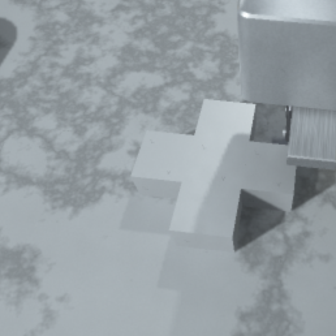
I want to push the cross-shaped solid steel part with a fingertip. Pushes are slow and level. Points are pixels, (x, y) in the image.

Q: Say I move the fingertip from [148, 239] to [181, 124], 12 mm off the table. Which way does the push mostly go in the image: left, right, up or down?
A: up

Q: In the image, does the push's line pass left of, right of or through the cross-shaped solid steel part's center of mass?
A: Left of it

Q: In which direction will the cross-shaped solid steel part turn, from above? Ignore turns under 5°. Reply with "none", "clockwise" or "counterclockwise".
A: clockwise
